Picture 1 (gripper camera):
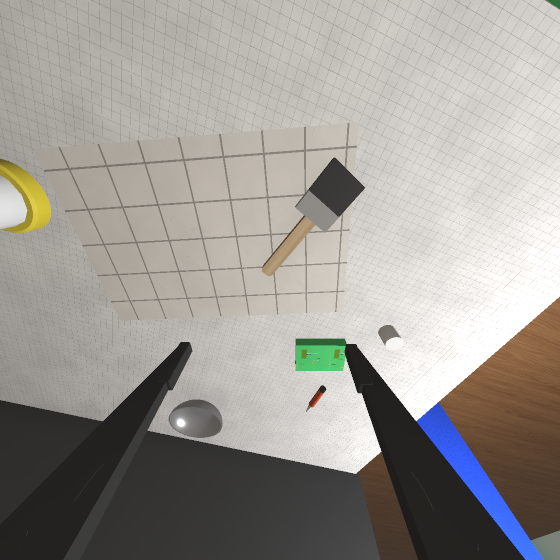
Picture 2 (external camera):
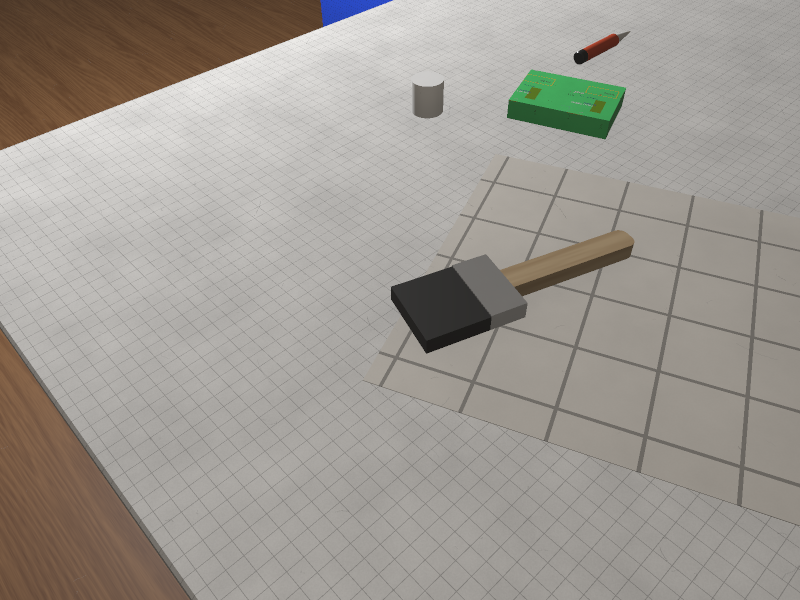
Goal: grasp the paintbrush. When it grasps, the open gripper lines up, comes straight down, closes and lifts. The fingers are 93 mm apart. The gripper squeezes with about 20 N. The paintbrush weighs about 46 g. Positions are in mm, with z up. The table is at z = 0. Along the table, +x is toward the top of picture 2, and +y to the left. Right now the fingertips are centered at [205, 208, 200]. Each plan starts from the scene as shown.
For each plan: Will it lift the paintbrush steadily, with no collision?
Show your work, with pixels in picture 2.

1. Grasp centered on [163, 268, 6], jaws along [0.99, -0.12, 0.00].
Open fingertips: [503, 373] and [505, 266]
Their height above the table: 6 mm
Way in: clear.
The fingers overlap it by 7 mm from their tips.
Width at the pads: 40 mm
Once gripped, the pads press on it about 25° from head-on.
Weight: about 46 g
Center of mass: [499, 286], 5 mm horizontally from the middle of where it's gripped
The pads can hold that.
Answer: Yes

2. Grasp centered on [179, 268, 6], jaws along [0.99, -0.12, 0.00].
Open fingertips: [499, 352] and [502, 251]
Their height above the table: 6 mm
Way in: clear.
The fingers overlap it by 7 mm from their tips.
Width at the pads: 44 mm
Once gripped, the pads press on it about 30° from head-on.
Weight: about 46 g
Center of mass: [499, 286], 5 mm horizontally from the middle of where it's gripped
The pads can hold that.
Answer: Yes

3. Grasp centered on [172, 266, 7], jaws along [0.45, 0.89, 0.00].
Open fingertips: [438, 283] and [575, 327]
Their height above the table: 7 mm
Way in: a finger hits the paintbrush at [439, 274].
Answer: No

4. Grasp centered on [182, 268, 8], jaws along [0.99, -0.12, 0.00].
Open fingertips: [499, 347] and [502, 247]
Their height above the table: 8 mm
Way in: clear.
The fingers overlap it by 5 mm from their tips.
Width at the pads: 44 mm
Once gripped, the pads press on it about 30° from head-on.
Weight: about 46 g
Center of mass: [499, 286], 5 mm horizontally from the middle of where it's gripped
The pads can hold that.
Answer: Yes

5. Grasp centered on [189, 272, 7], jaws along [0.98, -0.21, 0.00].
Open fingertips: [484, 338] and [501, 241]
Their height above the table: 7 mm
Way in: clear.
The fingers overlap it by 6 mm from their tips.
Width at the pads: 51 mm
Once gripped, the pads press on it about 30° from head-on.
Weight: about 46 g
Center of mass: [499, 286], 12 mm horizontally from the middle of where it's gripped
The pads can hold that.
Answer: Yes

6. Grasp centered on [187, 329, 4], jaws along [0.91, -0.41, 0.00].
Open fingertips: [375, 341] and [433, 250]
Their height above the table: 4 mm
Way in: clear.
The fingers overlap it by 8 mm from their tips.
They meet a corner or a slope.
That's too steep for friction to hold.
Answer: No
